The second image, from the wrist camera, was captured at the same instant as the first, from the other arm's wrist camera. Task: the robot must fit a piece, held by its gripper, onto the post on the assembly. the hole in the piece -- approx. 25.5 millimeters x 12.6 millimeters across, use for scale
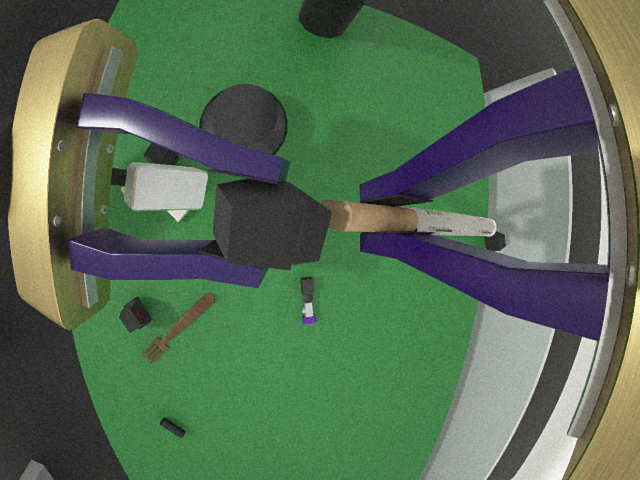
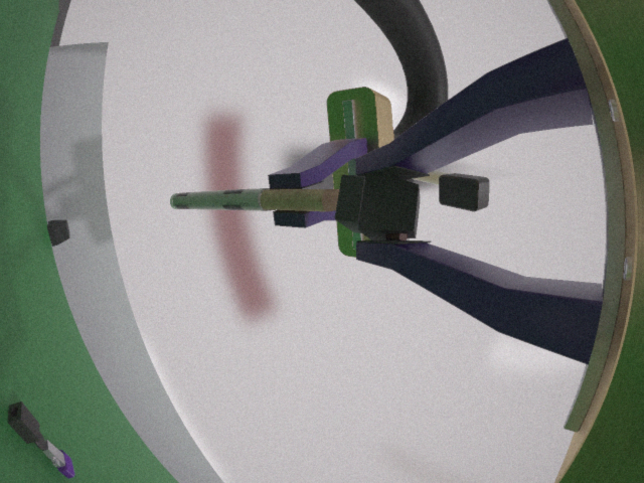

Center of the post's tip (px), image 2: [333, 200]
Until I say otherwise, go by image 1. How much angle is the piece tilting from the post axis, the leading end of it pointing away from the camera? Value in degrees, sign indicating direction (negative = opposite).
+4
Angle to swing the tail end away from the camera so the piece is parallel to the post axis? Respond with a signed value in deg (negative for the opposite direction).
+4
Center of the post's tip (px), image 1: [333, 214]
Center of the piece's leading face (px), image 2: [348, 206]
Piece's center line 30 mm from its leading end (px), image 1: [229, 221]
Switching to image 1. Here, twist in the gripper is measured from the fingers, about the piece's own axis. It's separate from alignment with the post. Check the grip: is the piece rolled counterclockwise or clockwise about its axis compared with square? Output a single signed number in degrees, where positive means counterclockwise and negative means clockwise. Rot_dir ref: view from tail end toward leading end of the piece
-10
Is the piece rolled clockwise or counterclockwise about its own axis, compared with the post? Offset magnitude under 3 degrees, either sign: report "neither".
Clockwise
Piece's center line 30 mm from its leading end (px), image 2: [410, 212]
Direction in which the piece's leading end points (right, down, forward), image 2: [-0.91, -0.13, 0.39]
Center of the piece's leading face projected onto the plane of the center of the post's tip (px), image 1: [325, 219]
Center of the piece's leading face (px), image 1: [302, 218]
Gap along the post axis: 11 mm
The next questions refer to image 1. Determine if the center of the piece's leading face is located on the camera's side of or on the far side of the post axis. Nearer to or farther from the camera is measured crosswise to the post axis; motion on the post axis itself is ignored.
Far side
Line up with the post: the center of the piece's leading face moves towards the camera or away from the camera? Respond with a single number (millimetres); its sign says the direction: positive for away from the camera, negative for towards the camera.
-5
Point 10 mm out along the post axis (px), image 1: [311, 213]
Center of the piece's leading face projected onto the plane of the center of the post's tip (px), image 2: [328, 205]
